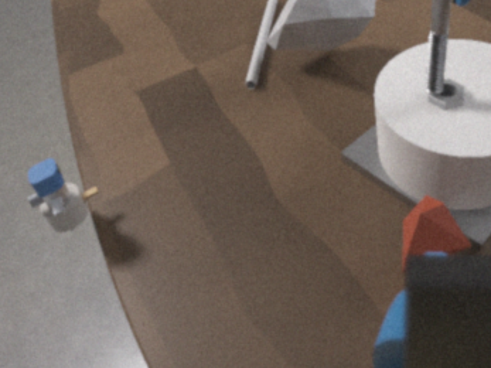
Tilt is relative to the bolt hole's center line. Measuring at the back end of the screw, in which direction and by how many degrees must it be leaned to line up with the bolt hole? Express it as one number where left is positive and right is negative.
+2°
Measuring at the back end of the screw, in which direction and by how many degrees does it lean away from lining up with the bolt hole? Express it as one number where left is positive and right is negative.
-2°
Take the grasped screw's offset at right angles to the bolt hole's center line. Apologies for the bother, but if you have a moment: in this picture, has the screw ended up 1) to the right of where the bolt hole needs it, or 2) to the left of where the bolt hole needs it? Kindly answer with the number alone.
2
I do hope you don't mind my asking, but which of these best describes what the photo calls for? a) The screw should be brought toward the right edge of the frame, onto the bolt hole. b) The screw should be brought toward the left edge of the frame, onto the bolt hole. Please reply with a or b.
a
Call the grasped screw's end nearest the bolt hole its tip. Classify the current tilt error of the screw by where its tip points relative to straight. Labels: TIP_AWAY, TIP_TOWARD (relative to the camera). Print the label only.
TIP_TOWARD
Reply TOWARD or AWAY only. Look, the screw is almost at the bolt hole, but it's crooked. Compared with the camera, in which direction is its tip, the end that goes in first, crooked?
TOWARD
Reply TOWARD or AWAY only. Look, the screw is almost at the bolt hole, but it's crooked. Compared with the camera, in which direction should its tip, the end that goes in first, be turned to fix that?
AWAY
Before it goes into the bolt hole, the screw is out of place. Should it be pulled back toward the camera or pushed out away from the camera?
Pushed out
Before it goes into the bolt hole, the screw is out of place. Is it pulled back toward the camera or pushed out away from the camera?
Pulled back
